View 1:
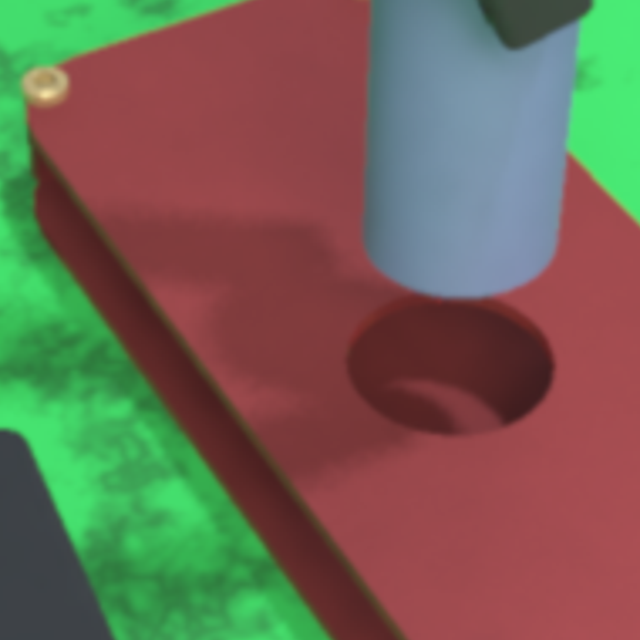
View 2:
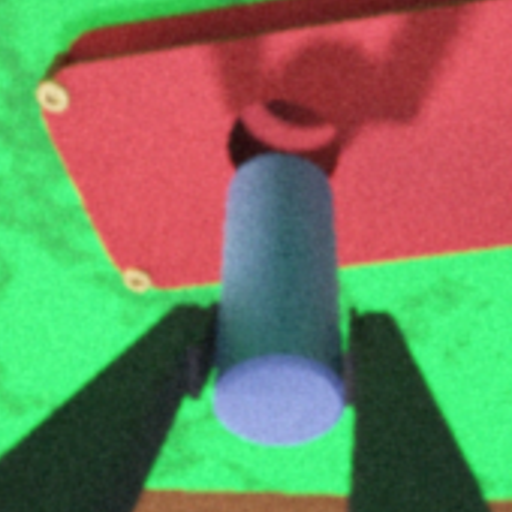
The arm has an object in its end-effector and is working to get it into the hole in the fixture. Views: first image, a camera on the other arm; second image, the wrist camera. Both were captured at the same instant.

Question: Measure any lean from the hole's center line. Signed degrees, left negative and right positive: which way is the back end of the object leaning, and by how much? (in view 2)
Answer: +5°
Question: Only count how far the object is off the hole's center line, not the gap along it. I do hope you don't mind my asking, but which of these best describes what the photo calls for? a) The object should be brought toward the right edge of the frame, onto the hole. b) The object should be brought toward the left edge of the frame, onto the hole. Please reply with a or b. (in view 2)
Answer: b
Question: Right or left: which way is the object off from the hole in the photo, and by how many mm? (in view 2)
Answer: Right, 1 mm
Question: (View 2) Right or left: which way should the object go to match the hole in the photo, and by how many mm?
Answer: Left, 1 mm
